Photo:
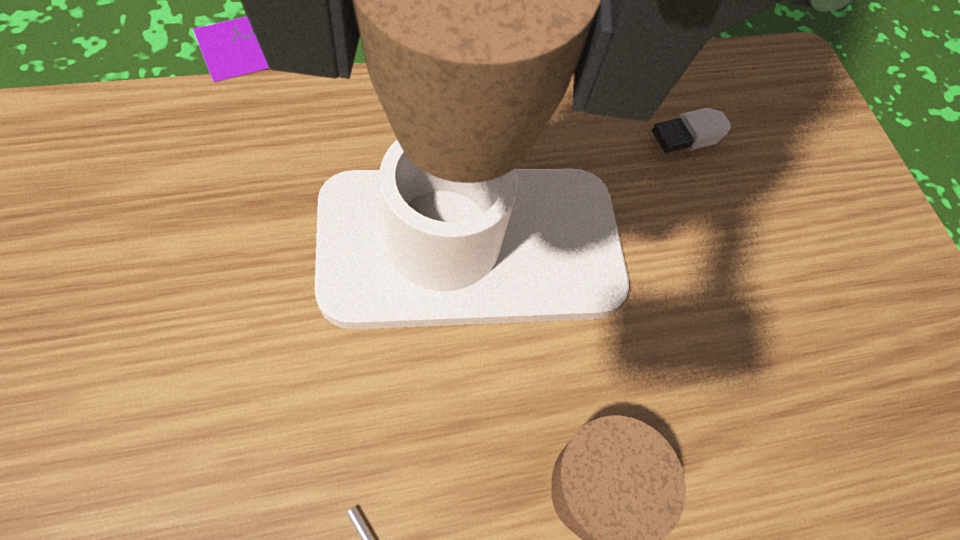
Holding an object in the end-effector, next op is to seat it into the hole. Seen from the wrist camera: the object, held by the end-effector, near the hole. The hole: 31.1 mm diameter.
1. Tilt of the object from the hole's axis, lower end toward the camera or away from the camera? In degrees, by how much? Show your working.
If it were straight, the object would be seen about 41° from end-on
It's seen about 40° from end-on
Its top leans 41 - 40 = 1° toward the camera, so its lower end points away from the camera
=> away, 1°
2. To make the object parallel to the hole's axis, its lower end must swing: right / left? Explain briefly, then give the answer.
Lower end at (465, 124)
20 mm back along its center line: (472, 32)
If it were straight, that would be at (478, 31)
The difference has a component of 5.9 px left
At about 7.04 px/mm, that's 5.9 / 7.04 = 0.8 mm
Its top leans asin(0.8 / 20) = 2° that way, so its lower end points right
=> left
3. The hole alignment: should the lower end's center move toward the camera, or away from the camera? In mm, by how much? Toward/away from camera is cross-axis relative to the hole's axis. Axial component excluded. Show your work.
Lower end at (465, 124), hole at (449, 176)
Gap along the axis ≈ 61.7 mm
Pushed straight in, it lands at (444, 281)
Its miss has a component of 105.0 px toward the camera
Scale that way ≈ 3.12 px/mm
Offset = 105.0 / 3.12 = 33.7 mm
=> away, 33.7 mm
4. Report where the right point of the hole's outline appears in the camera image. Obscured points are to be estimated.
(502, 183)
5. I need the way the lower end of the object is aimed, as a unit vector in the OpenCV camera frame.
[-0.07, 0.44, 0.90]
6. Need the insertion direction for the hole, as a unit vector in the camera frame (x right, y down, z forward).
[-0.11, 0.45, 0.88]
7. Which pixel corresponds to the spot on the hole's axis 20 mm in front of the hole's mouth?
(454, 130)
